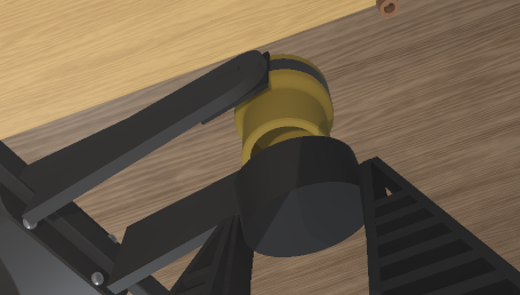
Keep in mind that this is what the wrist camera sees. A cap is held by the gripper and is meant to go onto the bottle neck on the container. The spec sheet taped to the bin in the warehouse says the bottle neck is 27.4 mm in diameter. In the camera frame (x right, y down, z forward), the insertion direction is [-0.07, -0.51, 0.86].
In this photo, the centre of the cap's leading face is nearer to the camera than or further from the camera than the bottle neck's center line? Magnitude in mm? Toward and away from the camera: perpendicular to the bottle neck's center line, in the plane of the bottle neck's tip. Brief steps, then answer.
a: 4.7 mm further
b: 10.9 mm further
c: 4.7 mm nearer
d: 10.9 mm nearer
Leading end at [295, 176], bottle neck at [287, 158]
Gap along the axis ≈ 24.3 mm
Pushed straight on, it lands at [290, 126]
Its miss has a component of 31.5 px nearer to the camera
Scale that way ≈ 2.88 px/mm
Offset = 31.5 / 2.88 = 10.9 mm
=> d
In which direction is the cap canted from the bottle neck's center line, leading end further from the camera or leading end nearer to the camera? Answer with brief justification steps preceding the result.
If it were straight, the cap would be seen about 36° from end-on
It's seen about 56° from end-on
Its back end leans 56 - 36 = 20° further from the camera, so its leading end points nearer to the camera
=> nearer
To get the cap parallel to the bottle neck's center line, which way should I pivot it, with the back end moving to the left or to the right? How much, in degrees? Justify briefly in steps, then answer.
Leading end at [295, 176]
10 mm back along its center line: [305, 209]
If it were straight, that would be at [298, 201]
The difference has a component of 7.0 px to the right
At about 4.2 px/mm, that's 7.0 / 4.2 = 1.7 mm
Its back end leans asin(1.7 / 10) = 10° that way, so its leading end points to the left
=> 10° left
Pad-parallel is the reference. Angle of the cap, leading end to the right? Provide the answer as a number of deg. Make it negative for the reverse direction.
-5
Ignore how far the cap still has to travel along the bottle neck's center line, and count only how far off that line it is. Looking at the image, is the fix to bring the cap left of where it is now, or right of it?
The fix is to bring it left.
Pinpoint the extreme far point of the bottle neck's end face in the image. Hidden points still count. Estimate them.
[291, 193]
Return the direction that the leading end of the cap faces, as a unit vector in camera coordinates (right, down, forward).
[-0.25, -0.74, 0.62]
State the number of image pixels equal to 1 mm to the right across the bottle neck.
3.4
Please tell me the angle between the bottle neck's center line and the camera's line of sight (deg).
34
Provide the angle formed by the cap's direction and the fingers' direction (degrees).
22
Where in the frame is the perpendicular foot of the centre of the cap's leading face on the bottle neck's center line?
[292, 210]
